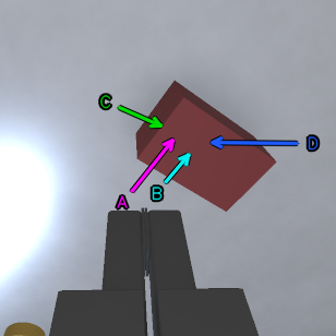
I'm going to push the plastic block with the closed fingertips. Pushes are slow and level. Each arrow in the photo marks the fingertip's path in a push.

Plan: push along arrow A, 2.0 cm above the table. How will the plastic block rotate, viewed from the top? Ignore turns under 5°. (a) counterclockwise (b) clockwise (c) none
b
